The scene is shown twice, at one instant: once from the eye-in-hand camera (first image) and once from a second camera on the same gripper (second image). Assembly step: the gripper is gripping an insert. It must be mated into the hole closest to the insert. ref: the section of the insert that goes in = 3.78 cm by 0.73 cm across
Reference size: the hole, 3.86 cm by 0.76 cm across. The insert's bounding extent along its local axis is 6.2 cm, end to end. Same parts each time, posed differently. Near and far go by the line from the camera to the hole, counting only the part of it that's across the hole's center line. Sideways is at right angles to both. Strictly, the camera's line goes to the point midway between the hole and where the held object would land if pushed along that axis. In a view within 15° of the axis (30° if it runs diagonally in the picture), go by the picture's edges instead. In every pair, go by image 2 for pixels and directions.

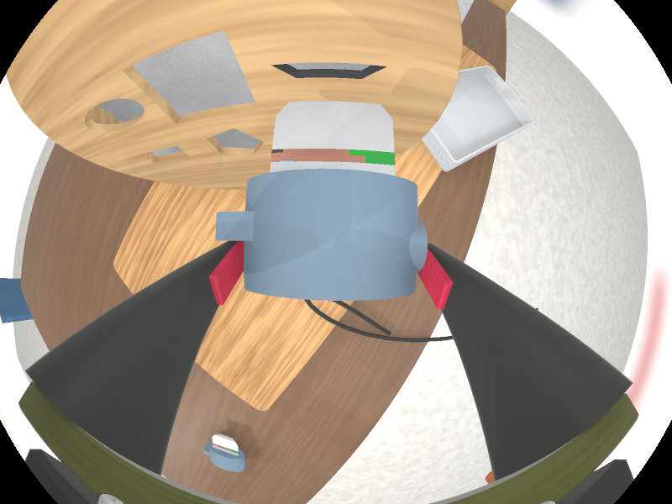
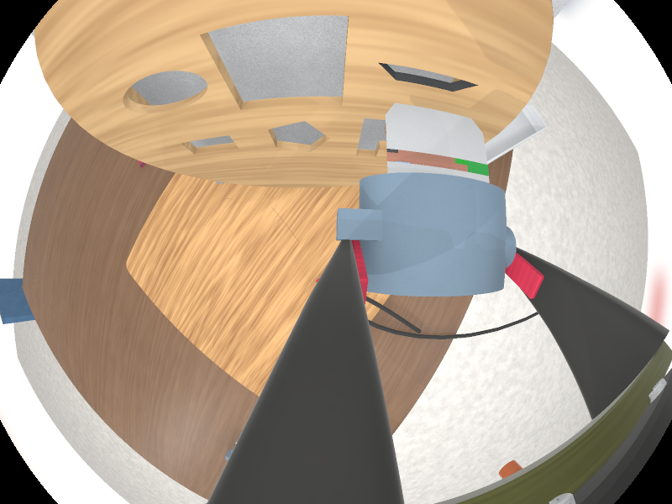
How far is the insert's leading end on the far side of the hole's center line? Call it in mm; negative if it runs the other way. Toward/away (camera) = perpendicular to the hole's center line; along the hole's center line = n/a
7.8
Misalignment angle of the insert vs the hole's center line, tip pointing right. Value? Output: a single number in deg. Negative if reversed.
2.6
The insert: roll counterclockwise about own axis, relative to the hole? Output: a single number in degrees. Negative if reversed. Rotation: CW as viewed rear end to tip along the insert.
0.0

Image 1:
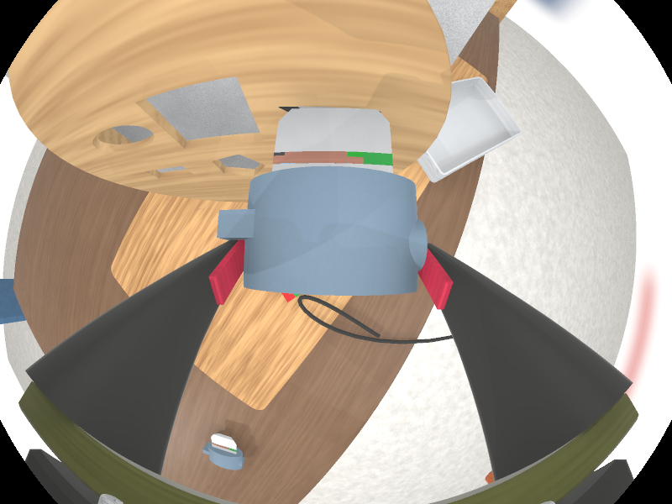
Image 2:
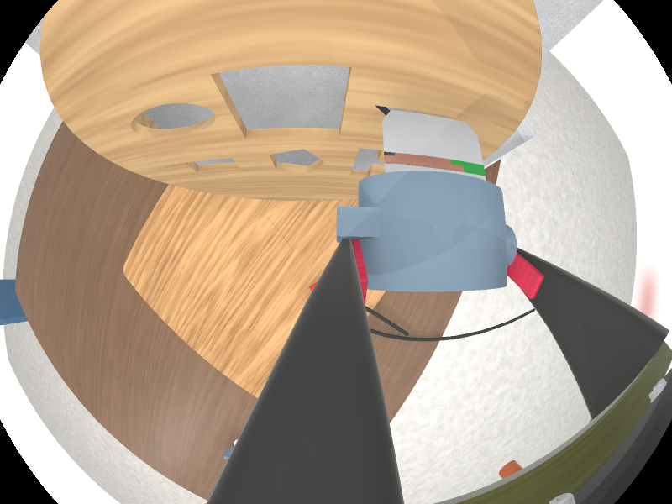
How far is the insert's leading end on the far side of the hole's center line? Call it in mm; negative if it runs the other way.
-2.3
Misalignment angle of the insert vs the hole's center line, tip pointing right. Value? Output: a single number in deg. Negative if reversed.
0.0
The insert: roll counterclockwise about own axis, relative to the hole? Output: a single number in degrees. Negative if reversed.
4.4

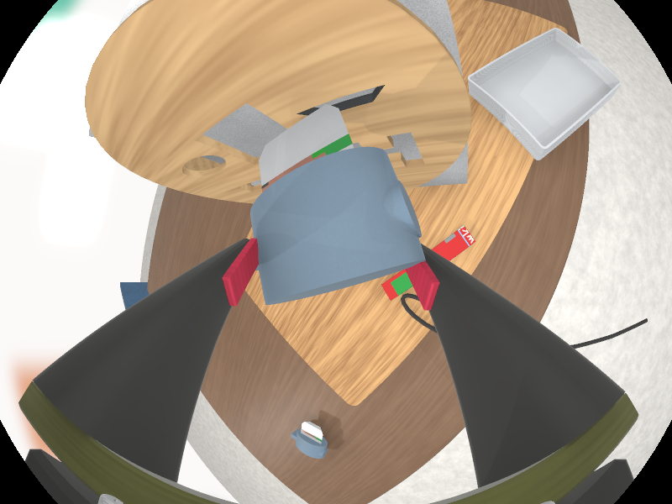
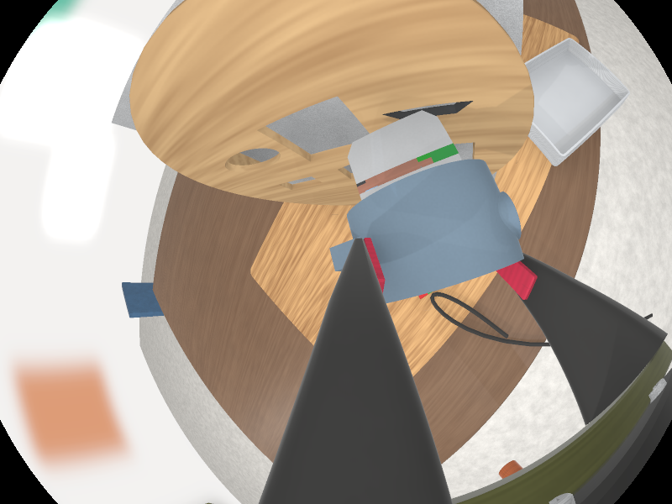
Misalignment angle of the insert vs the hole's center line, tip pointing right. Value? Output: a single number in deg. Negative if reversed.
-17.3
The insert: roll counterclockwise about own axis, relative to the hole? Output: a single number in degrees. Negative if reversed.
-1.0

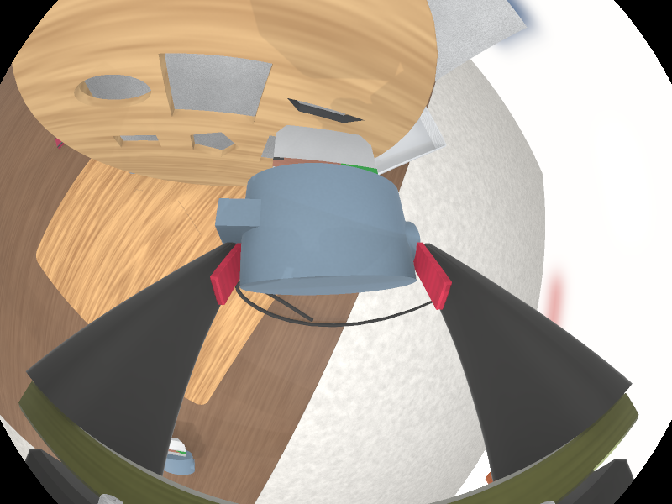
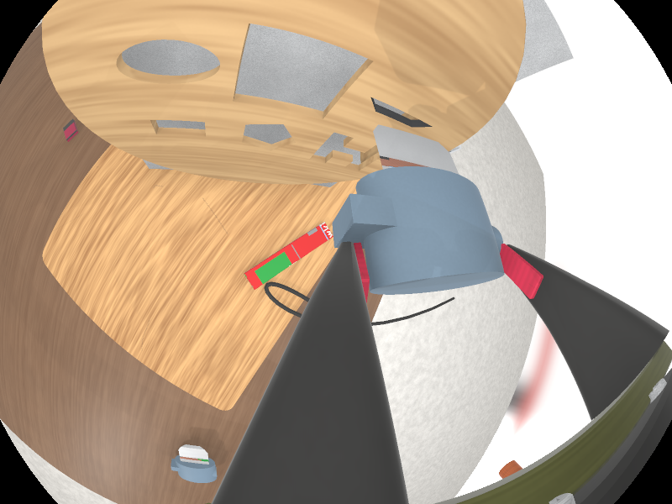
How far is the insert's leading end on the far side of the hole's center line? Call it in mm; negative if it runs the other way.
-6.4
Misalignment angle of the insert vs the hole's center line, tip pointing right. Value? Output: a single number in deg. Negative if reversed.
-10.5
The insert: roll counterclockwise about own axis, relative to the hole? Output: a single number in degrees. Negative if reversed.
9.6

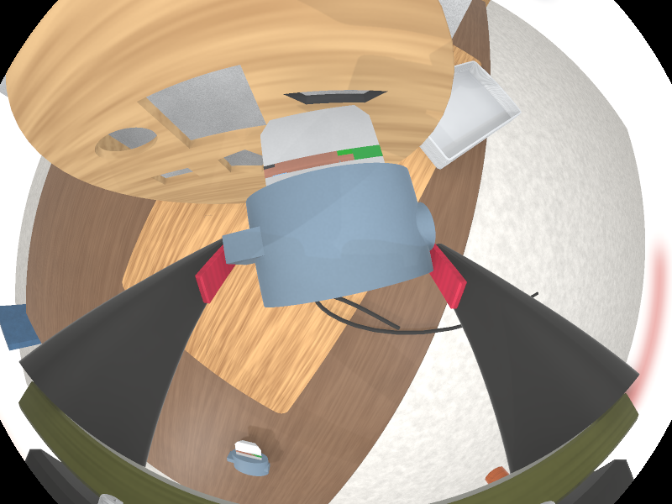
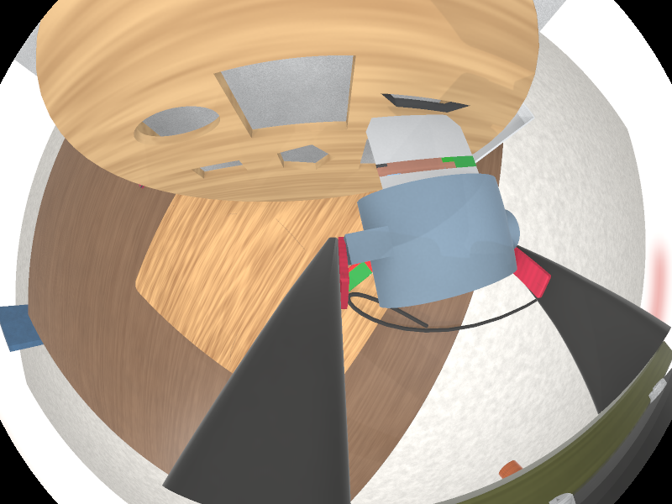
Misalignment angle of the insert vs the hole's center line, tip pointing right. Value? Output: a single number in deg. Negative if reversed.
-7.8
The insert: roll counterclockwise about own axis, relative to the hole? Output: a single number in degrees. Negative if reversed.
0.0
